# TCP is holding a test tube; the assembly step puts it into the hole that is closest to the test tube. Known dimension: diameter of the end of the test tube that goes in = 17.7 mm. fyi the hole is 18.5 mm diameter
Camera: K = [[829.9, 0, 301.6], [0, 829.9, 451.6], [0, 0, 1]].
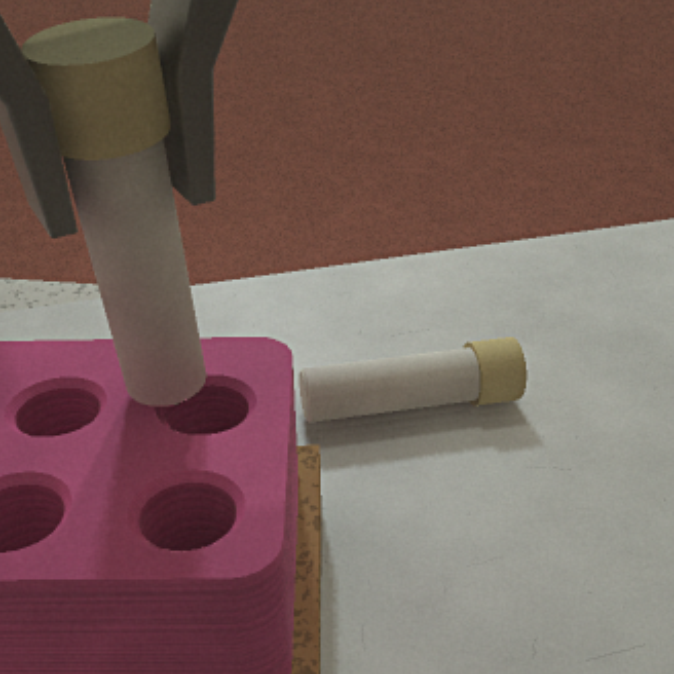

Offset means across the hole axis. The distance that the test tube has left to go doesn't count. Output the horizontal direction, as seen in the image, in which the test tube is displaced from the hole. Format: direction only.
left
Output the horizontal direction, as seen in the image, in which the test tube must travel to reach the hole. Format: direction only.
right
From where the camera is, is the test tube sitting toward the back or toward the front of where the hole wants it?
back
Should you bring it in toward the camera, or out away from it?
In toward the camera
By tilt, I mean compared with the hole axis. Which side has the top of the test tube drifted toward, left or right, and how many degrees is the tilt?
Left, 3°
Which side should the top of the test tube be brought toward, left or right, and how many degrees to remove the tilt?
Right, 3°
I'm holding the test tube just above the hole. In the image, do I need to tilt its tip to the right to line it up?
No
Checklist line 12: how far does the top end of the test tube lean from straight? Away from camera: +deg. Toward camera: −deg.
-5°
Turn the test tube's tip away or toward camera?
toward
